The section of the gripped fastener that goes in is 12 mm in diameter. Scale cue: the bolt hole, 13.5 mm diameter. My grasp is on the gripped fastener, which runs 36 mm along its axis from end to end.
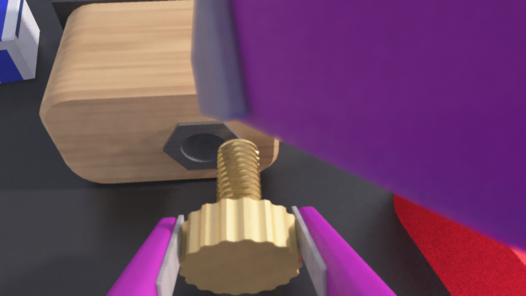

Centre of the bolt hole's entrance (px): (204, 148)

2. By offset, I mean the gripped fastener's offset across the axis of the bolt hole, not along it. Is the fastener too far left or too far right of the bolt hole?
right

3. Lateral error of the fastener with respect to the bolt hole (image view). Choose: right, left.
Right

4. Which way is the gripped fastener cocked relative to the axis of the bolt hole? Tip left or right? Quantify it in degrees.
1.4° right
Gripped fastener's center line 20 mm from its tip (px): (239, 210)

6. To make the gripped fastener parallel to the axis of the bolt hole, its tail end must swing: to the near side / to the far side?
Far side

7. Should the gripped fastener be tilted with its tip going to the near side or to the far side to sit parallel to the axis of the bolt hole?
Near side
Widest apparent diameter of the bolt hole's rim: 47 px
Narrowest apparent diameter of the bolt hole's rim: 29 px
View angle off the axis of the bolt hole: 52.1°
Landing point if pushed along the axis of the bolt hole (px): (237, 147)
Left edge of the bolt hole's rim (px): (181, 148)
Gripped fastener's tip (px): (237, 151)
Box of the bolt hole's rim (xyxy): [181, 133, 228, 162]
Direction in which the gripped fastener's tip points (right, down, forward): [-0.06, -0.75, 0.65]
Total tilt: 3.3°
